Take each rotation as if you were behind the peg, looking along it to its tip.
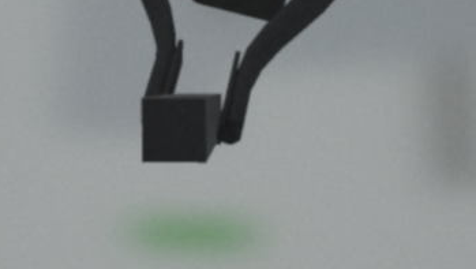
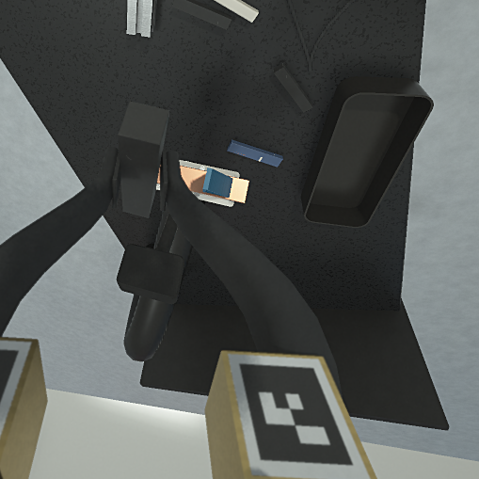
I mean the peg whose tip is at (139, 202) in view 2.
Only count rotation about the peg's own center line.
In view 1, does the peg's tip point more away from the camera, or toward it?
toward

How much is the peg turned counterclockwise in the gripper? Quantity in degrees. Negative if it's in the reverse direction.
-12

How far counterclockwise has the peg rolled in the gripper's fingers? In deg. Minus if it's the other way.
-12
